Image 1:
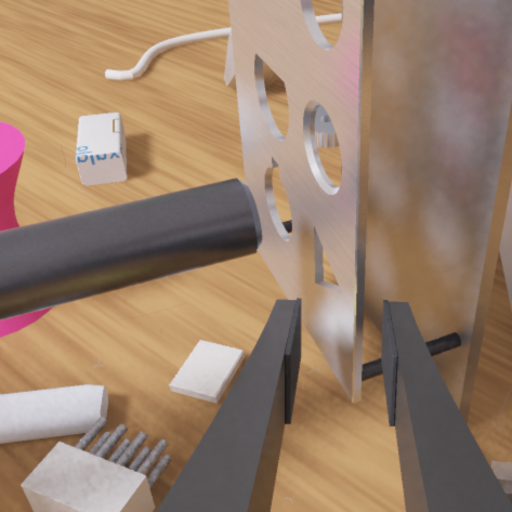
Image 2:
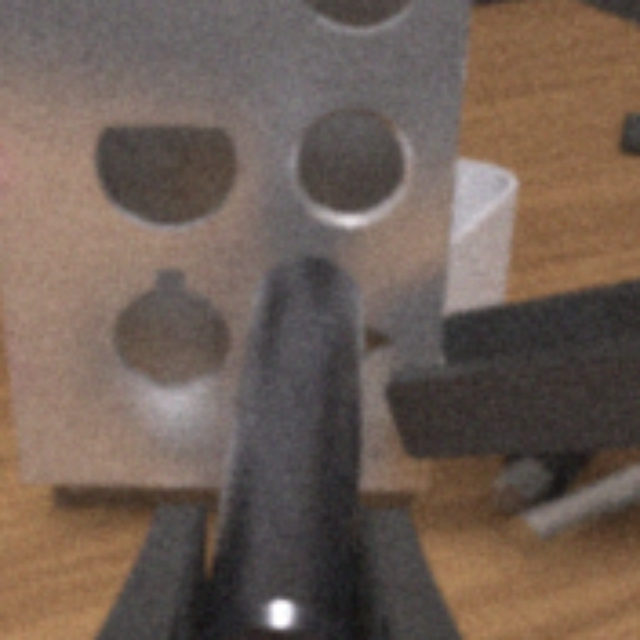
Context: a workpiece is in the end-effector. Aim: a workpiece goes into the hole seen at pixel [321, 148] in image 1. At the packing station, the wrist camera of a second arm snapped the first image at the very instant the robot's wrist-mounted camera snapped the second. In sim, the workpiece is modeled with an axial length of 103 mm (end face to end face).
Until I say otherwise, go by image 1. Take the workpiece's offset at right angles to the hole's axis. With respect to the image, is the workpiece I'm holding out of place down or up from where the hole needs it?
down

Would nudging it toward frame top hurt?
No

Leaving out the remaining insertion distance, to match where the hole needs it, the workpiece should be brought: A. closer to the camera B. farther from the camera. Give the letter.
A

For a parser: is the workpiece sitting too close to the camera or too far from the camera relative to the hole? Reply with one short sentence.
It is too far from the camera.

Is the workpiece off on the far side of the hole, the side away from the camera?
Yes

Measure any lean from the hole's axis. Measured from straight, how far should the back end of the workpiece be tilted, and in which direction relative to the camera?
3°, toward the camera

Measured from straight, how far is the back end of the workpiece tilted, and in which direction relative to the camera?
3°, away from the camera
